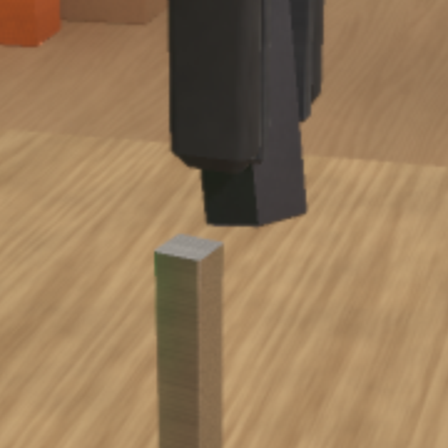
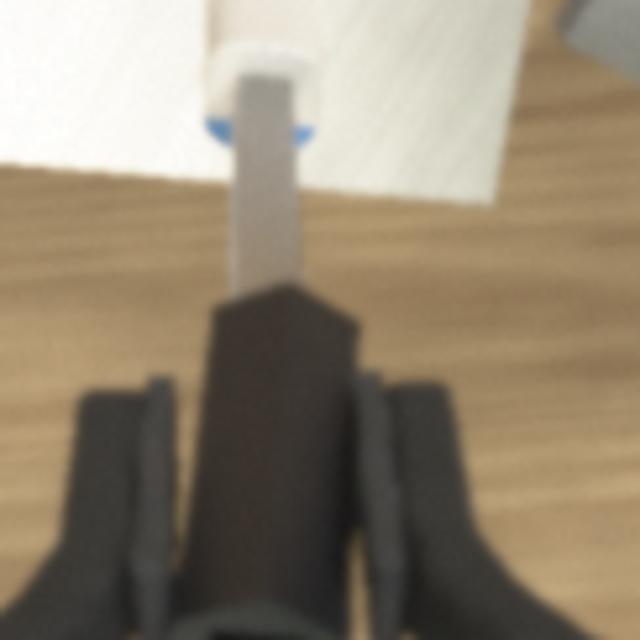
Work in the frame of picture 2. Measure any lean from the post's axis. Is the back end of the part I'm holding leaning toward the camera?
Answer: No.
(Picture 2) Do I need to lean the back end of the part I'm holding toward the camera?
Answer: Yes.
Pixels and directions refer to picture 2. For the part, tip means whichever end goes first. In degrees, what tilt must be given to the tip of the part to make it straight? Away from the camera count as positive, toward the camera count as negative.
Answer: +8°
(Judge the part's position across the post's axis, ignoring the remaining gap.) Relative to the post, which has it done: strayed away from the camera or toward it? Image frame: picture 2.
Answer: toward
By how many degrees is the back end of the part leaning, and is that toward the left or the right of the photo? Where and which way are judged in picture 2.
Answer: 4°, toward the left.
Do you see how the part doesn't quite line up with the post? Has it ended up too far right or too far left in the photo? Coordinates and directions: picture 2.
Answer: It's ended up too far right.
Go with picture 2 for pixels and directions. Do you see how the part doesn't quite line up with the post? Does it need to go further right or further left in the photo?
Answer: It needs to go further left.
